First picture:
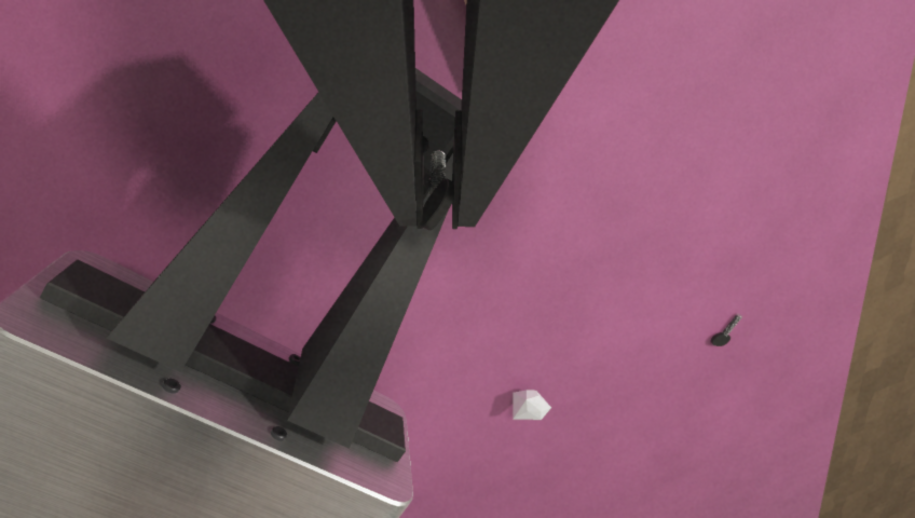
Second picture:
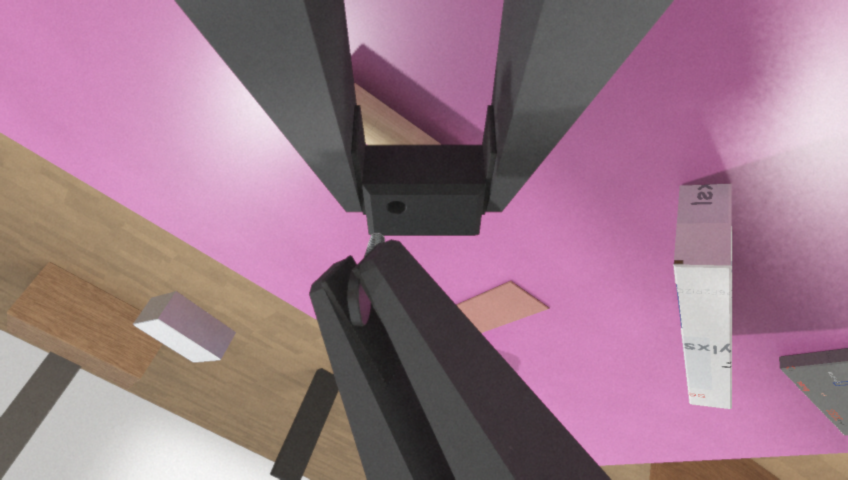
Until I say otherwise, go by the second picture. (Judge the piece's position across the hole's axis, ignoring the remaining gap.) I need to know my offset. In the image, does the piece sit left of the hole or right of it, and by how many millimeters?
Left of it, 4.3 mm

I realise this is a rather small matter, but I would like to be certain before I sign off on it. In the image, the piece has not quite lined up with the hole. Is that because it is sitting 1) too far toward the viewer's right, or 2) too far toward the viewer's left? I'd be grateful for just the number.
2

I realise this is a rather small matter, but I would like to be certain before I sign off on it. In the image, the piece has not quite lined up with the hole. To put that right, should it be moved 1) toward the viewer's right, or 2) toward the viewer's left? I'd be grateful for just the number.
1

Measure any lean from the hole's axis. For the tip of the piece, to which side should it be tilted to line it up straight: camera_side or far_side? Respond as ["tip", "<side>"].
["tip", "camera_side"]

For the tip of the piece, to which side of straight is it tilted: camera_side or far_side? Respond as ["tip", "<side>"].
["tip", "far_side"]

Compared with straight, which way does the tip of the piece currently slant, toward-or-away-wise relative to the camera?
Away from the camera

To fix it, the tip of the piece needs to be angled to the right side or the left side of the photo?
It needs to be angled to the left side.

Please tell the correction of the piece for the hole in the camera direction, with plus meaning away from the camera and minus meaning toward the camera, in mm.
-2.6 mm

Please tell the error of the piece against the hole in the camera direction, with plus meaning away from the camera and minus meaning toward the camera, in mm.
+2.6 mm
